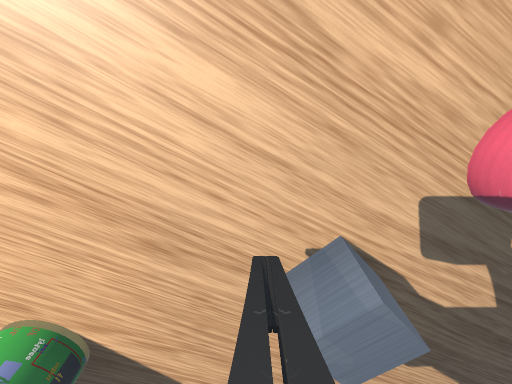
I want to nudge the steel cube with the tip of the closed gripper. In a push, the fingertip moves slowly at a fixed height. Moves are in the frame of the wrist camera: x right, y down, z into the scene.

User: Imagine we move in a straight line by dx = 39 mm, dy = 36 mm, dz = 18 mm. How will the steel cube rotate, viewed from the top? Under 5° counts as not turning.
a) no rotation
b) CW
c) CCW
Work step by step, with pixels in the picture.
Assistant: The push goes from [265, 258] to [336, 315].
In the picture, it goes mostly right.
The center of mass is at [344, 308]. Projected to the push's height, it's at [352, 325].
The push's line passes through the center of mass.
Pushing right, through the center of mass, slides it with almost no turn.
Answer: a
